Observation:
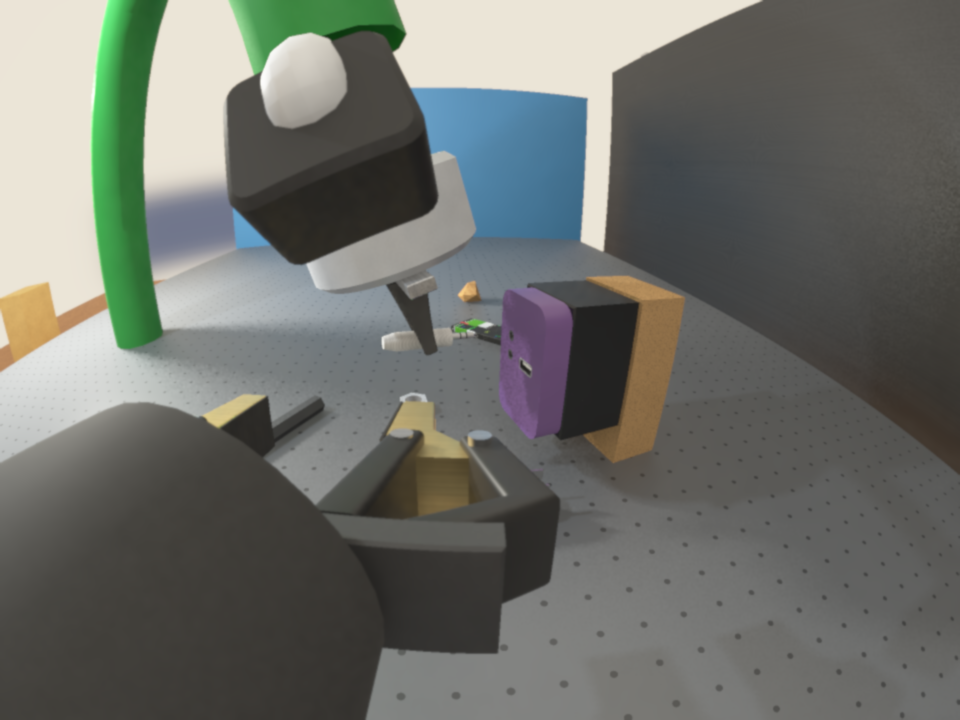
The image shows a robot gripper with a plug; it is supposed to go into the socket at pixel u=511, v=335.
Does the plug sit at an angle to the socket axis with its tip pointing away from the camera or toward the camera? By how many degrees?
away, 1.4°
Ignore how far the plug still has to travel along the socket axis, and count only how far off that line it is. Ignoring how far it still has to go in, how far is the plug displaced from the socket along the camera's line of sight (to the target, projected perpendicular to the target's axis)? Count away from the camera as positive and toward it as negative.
+4.3 mm
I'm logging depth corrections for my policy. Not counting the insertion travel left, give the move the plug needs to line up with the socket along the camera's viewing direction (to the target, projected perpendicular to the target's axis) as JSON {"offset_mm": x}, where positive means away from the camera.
{"offset_mm": -4.3}
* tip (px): (473, 334)
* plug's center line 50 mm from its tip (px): (384, 342)
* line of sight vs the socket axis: 65.3°
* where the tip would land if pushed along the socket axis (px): (507, 330)
